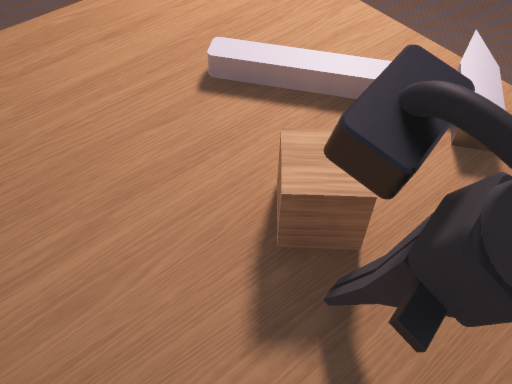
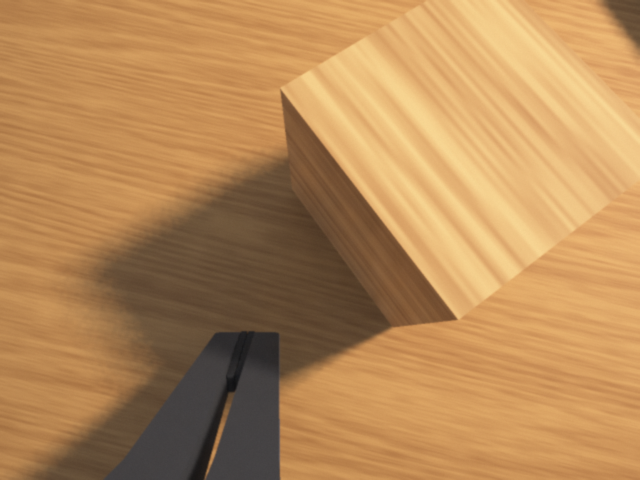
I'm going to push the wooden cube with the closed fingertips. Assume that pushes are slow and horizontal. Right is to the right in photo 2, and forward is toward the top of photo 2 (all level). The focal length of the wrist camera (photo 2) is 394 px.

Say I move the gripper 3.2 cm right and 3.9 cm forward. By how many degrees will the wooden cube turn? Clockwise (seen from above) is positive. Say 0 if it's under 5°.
9
